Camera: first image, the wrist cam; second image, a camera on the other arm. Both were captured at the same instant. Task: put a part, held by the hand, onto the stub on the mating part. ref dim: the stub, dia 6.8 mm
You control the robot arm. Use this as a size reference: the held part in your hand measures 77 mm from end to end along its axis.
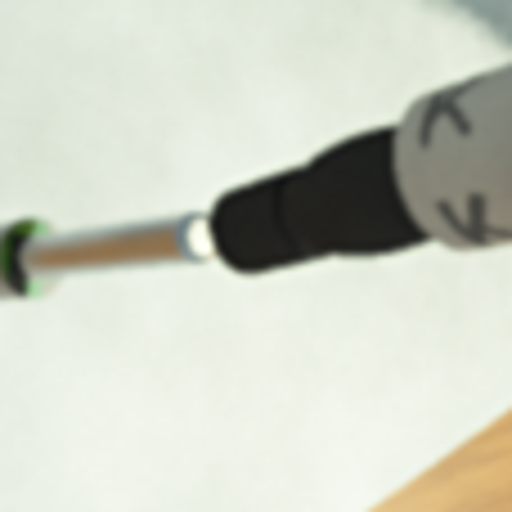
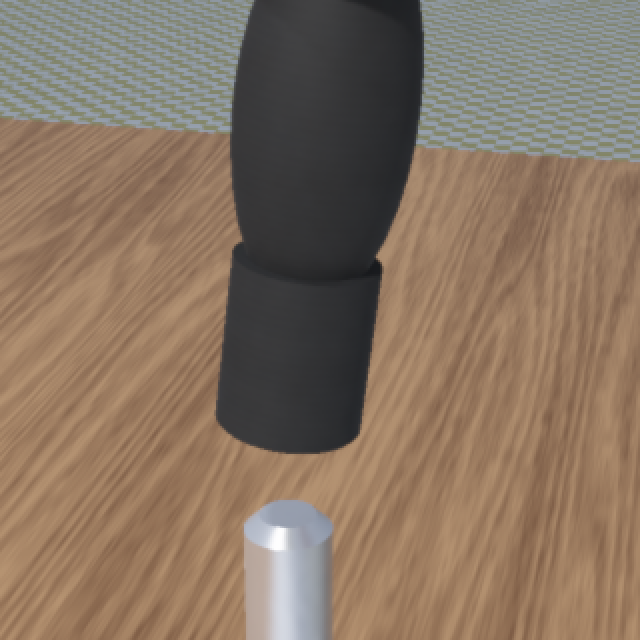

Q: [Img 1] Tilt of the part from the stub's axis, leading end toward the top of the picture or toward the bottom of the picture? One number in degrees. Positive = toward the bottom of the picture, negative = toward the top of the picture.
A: +6

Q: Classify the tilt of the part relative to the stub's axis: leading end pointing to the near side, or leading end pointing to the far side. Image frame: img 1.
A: Far side

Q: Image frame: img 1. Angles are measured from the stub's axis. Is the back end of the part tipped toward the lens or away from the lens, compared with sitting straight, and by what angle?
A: Toward the lens, 4°
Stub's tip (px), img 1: (203, 236)
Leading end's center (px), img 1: (243, 231)
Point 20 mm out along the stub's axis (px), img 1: (315, 224)
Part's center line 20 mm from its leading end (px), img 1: (354, 199)
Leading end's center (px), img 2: (287, 423)
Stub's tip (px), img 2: (288, 513)
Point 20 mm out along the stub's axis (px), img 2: (285, 268)
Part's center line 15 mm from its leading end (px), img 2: (311, 232)
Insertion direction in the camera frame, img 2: [-0.01, 0.92, 0.40]
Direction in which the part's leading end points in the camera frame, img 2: [-0.13, 0.92, 0.36]
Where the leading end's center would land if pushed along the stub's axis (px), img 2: (288, 513)
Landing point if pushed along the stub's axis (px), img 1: (203, 236)

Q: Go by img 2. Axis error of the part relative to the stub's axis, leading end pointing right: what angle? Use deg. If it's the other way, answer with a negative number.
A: -7

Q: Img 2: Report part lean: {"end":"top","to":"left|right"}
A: {"end":"top","to":"right"}
